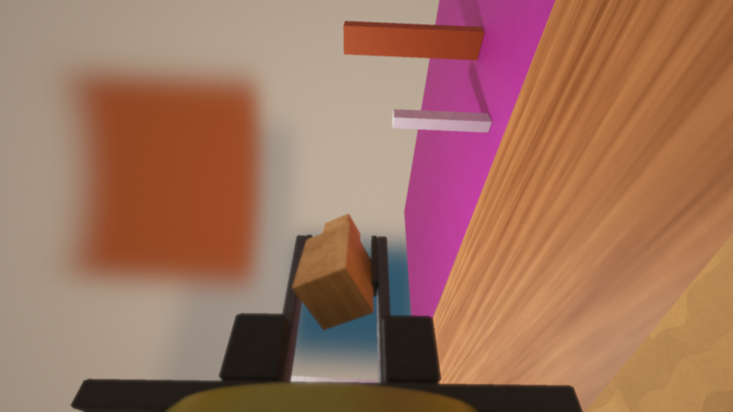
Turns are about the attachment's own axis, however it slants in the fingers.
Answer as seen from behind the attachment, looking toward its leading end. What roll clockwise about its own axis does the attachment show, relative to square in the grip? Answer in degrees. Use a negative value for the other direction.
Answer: -26
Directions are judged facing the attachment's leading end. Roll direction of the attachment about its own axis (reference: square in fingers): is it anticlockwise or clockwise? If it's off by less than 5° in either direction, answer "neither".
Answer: Clockwise
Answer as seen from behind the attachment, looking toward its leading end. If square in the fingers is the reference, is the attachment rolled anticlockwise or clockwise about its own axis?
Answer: Anticlockwise
